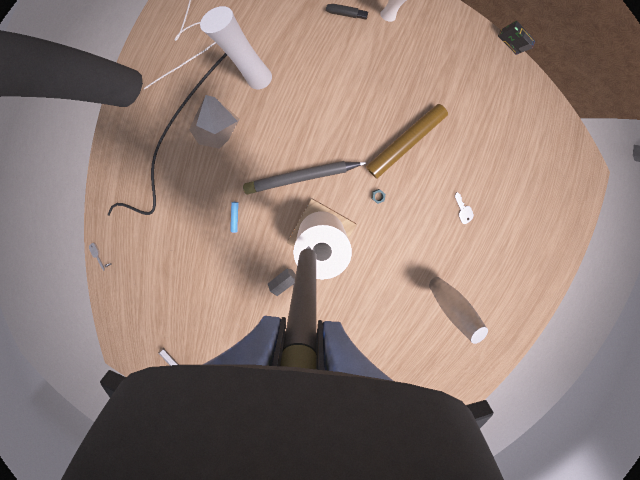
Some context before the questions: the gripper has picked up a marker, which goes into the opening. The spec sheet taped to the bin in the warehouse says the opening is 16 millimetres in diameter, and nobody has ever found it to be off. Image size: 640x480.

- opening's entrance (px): [322, 251]
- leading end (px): [308, 246]
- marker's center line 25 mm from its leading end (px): [307, 259]
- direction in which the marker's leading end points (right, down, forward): [-0.01, -0.31, 0.95]
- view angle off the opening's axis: 21 degrees
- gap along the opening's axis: 10.4 mm
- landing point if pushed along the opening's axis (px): [309, 242]
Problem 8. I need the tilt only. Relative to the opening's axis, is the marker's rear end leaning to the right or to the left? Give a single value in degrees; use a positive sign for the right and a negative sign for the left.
0
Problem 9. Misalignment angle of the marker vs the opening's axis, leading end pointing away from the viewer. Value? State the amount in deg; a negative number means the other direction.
0
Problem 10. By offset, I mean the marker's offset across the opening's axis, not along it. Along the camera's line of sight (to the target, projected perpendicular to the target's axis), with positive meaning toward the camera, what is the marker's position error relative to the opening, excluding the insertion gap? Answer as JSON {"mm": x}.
{"mm": 8.0}
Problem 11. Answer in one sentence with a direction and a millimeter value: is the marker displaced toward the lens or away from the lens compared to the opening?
It is displaced 8.0 mm toward the lens.
